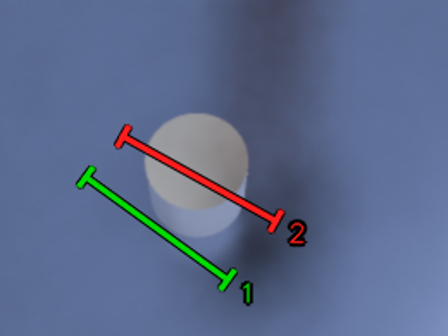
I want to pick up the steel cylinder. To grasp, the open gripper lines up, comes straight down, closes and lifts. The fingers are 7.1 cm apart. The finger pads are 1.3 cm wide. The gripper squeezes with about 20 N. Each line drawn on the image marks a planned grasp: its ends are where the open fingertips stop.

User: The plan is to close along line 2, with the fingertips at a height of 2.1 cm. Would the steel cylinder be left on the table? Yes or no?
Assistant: No
